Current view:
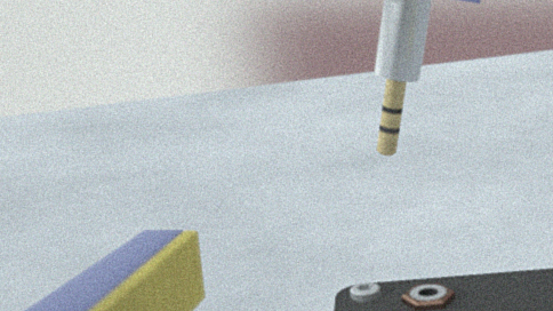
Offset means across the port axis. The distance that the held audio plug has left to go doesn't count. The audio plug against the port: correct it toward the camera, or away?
toward the camera
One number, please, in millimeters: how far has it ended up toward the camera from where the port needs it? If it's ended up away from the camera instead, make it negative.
-6 mm
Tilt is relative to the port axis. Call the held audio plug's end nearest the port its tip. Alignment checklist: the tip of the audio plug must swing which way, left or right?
right
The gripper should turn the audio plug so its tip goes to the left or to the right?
So the tip goes to the right.
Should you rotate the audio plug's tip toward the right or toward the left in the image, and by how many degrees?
Toward the right, 12°
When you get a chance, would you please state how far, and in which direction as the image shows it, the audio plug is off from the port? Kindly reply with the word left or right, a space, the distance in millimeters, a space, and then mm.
left 6 mm
